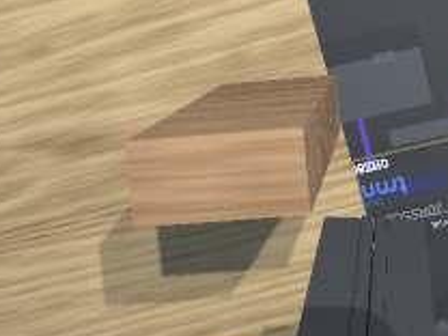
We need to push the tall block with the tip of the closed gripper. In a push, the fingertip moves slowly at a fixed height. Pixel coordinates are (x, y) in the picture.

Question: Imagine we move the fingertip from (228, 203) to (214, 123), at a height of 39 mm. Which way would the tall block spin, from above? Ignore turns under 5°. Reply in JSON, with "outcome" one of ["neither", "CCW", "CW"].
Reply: {"outcome": "CW"}
